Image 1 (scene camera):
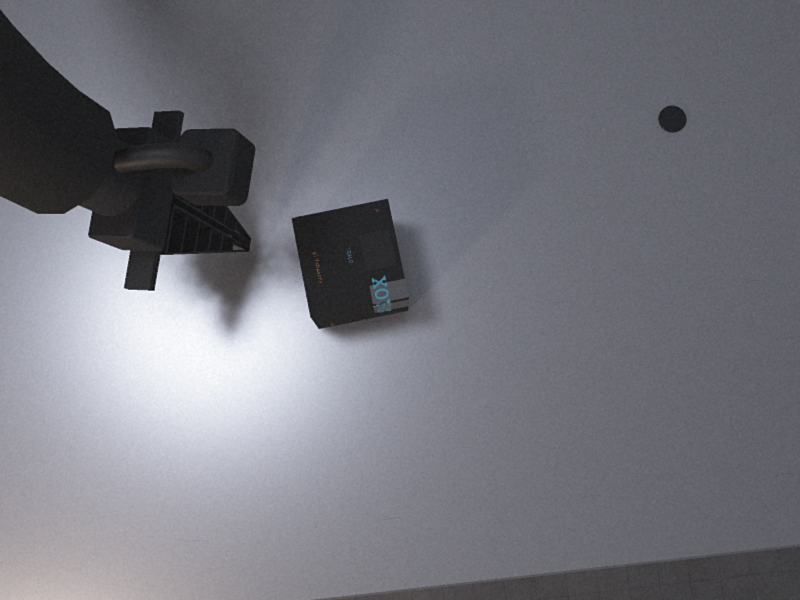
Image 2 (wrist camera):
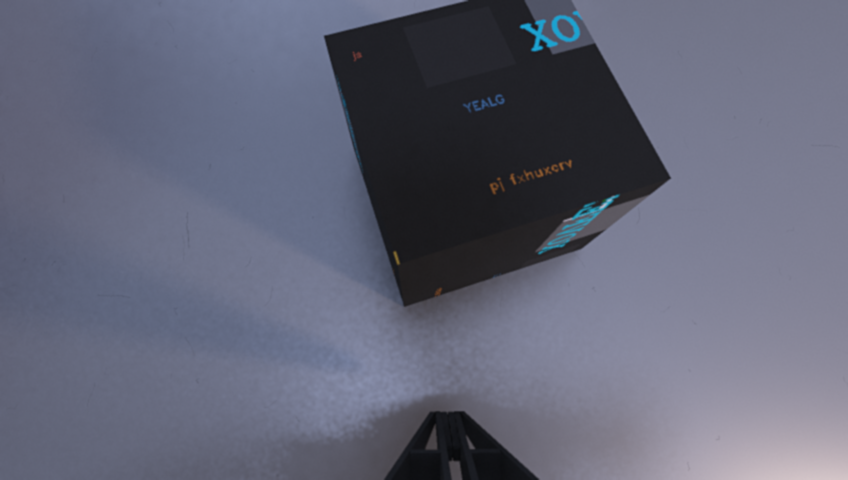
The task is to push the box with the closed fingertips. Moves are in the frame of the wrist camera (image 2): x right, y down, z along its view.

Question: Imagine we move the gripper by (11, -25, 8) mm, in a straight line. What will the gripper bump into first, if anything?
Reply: Nothing

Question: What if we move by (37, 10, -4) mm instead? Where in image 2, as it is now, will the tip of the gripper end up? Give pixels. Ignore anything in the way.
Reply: (571, 456)
